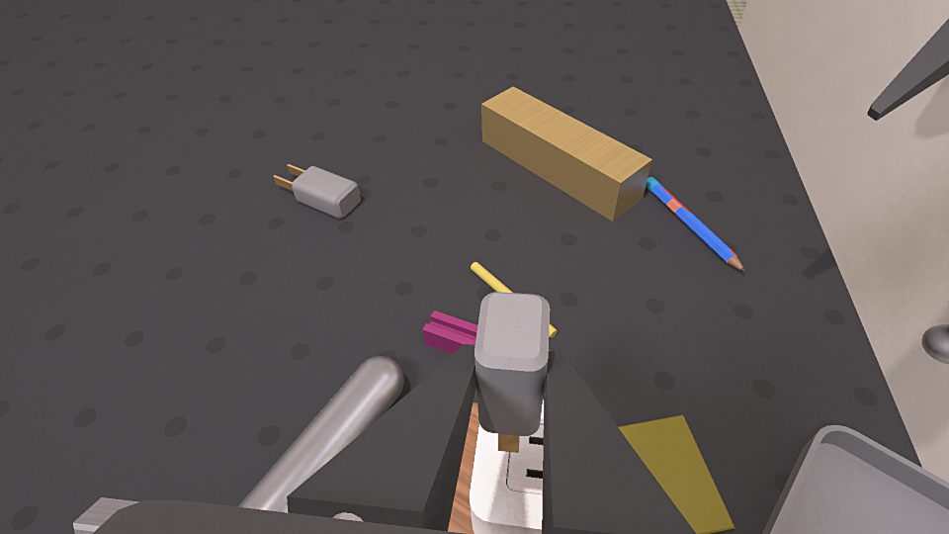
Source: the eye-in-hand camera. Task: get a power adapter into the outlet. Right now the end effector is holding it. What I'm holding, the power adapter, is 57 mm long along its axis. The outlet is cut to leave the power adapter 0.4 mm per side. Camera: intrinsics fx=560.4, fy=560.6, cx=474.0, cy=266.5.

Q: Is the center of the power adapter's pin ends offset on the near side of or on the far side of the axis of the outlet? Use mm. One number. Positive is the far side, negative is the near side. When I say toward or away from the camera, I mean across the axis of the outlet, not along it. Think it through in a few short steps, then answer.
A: Leading end at (510, 430), outlet at (538, 457)
Gap along the axis ≈ 39.1 mm
Pushed straight in, it lands at (508, 478)
Its miss has a component of 24.3 px to the near side
Scale that way ≈ 2.66 px/mm
Offset = 24.3 / 2.66 = 9.1 mm
Final answer: -9.1
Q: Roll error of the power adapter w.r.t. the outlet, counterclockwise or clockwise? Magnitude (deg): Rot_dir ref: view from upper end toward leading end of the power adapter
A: 1° counterclockwise
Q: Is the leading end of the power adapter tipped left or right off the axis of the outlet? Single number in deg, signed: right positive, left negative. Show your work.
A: Leading end at (510, 430)
50 mm back along its center line: (512, 340)
If it were straight, that would be at (512, 340)
The difference has a component of 0.0 px left
At about 4.08 px/mm, that's 0.0 / 4.08 = 0.0 mm
Its upper end leans asin(0.0 / 50) = 0° that way
Final answer: 0
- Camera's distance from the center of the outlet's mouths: 22.2 cm
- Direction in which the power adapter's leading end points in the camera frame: [0.03, 0.66, 0.75]
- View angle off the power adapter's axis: 25°
